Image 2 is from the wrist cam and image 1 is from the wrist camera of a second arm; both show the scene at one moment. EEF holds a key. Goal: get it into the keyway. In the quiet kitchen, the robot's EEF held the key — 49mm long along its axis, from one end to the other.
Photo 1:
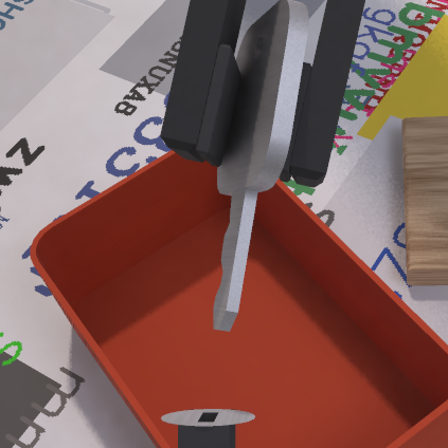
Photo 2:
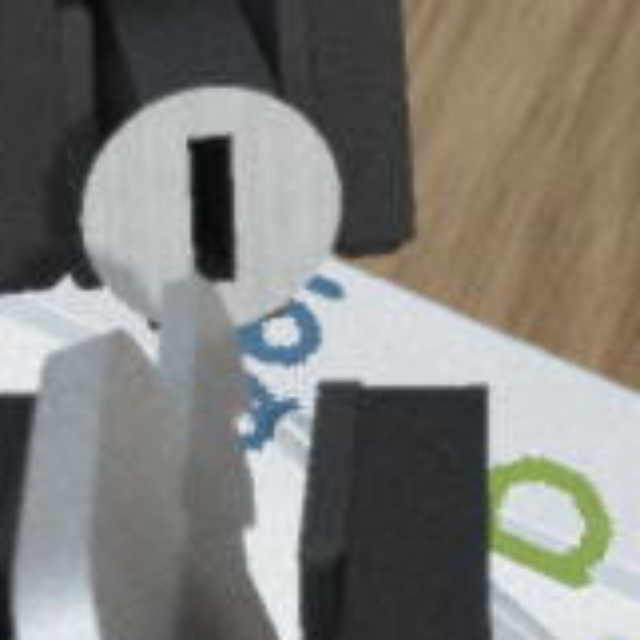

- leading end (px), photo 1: (221, 330)
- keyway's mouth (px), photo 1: (208, 417)
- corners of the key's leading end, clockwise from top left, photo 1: (213, 328), (225, 330), (229, 331), (217, 329)
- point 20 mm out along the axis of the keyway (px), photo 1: (208, 282)
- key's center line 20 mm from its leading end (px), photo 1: (243, 199)
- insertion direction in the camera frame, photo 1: [0.00, 1.00, -0.01]
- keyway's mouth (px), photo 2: (212, 209)
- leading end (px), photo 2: (210, 317)
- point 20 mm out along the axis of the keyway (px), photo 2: (271, 366)
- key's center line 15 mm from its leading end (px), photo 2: (205, 474)
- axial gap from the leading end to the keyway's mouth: 12.9 mm
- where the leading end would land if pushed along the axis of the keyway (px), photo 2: (176, 219)
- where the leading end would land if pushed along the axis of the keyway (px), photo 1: (221, 416)

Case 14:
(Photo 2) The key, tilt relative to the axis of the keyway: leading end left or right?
right

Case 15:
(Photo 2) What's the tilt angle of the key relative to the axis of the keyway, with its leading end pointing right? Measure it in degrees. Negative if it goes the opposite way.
9.7

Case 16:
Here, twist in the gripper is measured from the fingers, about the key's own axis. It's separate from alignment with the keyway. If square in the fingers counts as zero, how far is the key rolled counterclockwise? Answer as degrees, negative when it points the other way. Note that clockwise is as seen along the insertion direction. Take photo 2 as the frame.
19.3

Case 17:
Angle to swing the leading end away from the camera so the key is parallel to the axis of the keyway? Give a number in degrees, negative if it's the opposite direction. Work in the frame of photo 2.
1.1

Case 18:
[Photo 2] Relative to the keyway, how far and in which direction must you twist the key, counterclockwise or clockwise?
Twist it 19.8° clockwise.

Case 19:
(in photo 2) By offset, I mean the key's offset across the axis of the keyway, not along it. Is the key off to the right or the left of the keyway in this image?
The left
